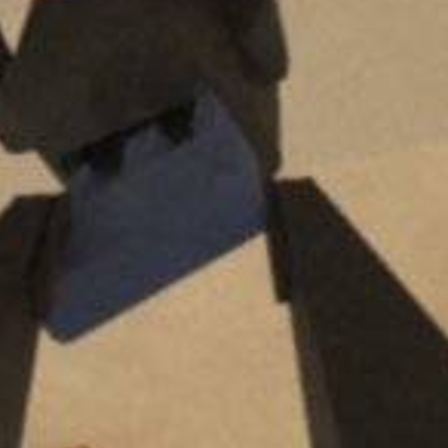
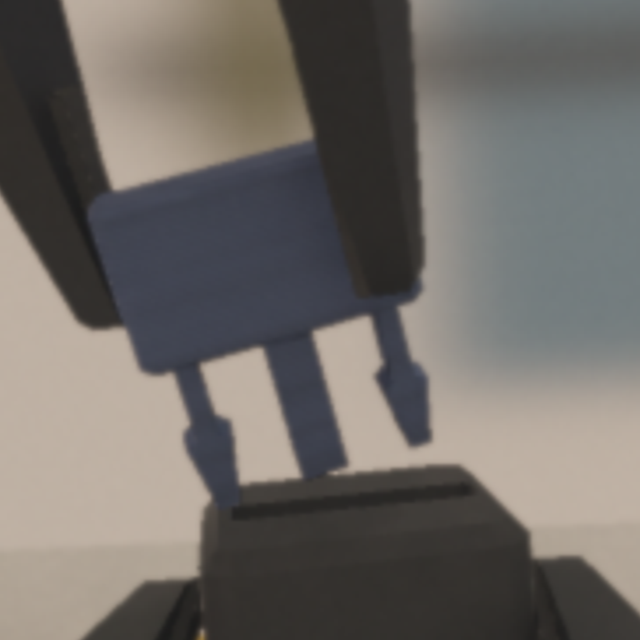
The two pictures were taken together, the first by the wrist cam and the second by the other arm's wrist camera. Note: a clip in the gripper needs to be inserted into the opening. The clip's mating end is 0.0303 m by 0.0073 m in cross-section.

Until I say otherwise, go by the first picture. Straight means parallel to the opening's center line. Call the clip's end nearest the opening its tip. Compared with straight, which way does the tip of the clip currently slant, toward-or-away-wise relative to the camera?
Away from the camera
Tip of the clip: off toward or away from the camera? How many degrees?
Away, 17.6°
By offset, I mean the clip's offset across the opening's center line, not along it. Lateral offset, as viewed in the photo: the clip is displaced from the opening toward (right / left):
Right
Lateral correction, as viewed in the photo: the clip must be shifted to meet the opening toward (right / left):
Left
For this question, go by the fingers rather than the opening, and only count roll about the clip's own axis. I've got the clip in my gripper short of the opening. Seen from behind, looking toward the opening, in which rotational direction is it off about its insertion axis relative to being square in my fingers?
Counter-clockwise
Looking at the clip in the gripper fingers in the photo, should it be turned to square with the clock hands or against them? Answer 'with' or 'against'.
with
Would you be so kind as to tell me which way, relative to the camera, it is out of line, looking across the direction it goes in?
Toward the camera
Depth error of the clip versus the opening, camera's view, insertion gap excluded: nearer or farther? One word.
nearer
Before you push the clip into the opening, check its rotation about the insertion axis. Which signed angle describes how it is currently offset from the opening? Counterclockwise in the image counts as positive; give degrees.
+2.2°
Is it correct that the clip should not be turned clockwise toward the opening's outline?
No
